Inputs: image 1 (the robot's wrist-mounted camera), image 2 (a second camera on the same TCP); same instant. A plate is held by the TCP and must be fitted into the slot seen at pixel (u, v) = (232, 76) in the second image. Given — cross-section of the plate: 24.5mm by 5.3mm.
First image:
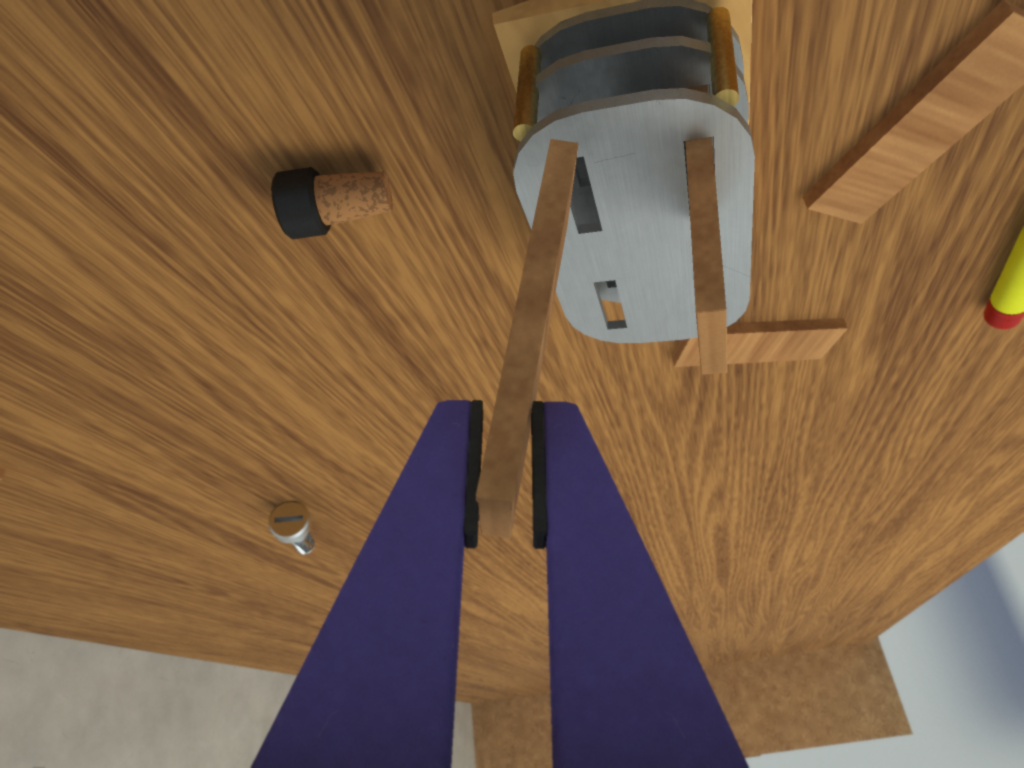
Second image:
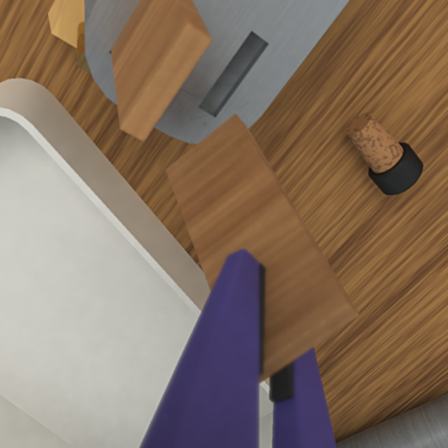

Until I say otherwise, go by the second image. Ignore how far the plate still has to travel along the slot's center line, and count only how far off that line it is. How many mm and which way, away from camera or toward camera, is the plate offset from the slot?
10 mm away from the camera.
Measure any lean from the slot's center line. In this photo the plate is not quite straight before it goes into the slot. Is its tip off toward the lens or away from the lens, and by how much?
Toward the lens, 6°
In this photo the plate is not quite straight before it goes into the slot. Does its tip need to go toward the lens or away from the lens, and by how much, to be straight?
Away from the lens, 6°
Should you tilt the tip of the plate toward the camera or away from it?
away
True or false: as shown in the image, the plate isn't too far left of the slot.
False
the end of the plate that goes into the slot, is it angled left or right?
left
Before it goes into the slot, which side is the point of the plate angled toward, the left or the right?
It's angled toward the left.
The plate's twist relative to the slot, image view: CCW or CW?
CW
